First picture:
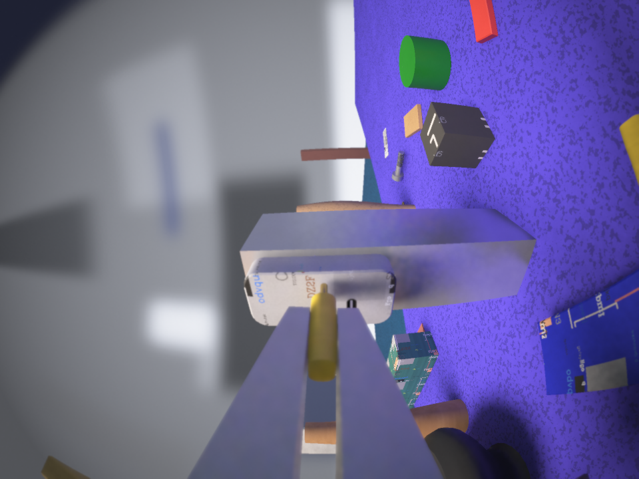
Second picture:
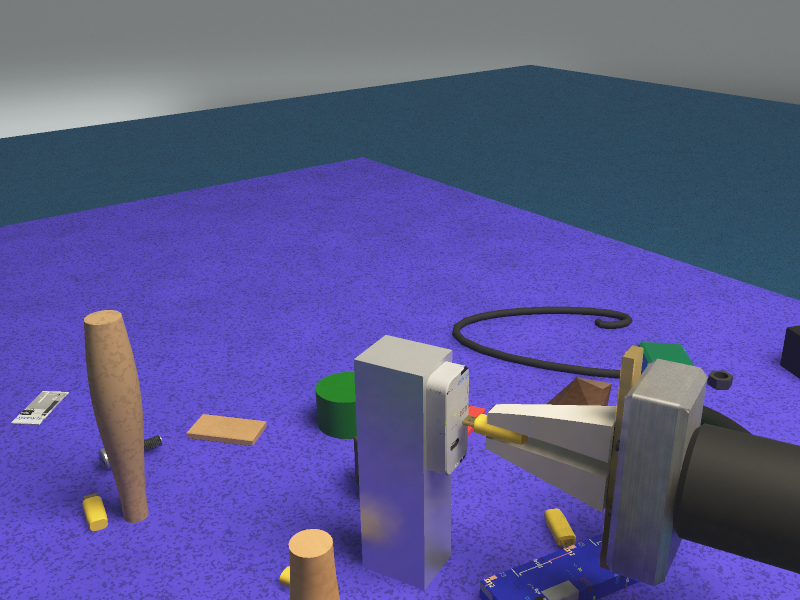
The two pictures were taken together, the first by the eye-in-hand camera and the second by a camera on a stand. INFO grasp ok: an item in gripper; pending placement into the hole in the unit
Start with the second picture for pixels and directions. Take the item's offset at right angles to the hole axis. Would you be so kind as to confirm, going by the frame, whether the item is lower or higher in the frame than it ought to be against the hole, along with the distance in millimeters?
Higher, 13 mm
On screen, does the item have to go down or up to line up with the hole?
Down
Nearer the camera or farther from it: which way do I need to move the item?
Nearer the camera.
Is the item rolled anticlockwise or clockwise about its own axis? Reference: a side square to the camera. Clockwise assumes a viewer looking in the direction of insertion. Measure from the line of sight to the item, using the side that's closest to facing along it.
Anticlockwise
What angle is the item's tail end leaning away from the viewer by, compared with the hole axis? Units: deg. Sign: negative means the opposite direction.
0
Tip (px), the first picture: (323, 292)
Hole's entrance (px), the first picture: (351, 308)
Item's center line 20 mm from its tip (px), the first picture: (322, 335)
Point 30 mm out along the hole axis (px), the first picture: (357, 376)
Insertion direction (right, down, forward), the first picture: [0.03, -0.45, 0.89]
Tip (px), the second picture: (465, 419)
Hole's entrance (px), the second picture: (454, 444)
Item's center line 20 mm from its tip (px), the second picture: (501, 429)
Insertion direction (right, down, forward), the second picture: [-0.87, -0.18, 0.46]
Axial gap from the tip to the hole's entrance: 1 mm
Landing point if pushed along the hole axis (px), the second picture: (462, 418)
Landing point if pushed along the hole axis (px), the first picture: (323, 289)
